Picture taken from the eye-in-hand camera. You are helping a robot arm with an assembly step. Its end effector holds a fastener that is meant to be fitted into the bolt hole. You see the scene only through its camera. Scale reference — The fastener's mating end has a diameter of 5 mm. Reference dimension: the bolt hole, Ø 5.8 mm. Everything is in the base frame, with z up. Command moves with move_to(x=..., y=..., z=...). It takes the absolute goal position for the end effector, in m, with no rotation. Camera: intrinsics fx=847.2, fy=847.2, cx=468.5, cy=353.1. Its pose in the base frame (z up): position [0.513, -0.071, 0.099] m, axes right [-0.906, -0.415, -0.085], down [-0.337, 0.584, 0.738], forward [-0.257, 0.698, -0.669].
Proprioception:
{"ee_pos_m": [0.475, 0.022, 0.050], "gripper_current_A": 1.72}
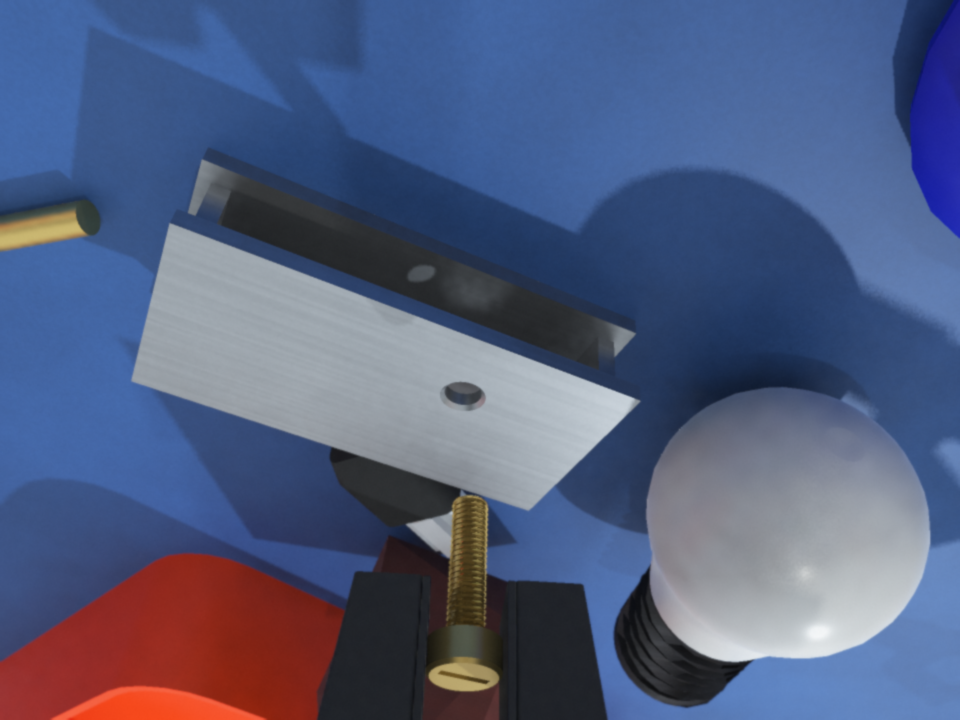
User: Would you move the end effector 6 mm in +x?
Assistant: move_to(x=0.481, y=0.022, z=0.050)
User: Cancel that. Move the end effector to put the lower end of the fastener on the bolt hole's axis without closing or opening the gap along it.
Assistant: move_to(x=0.478, y=0.022, z=0.050)
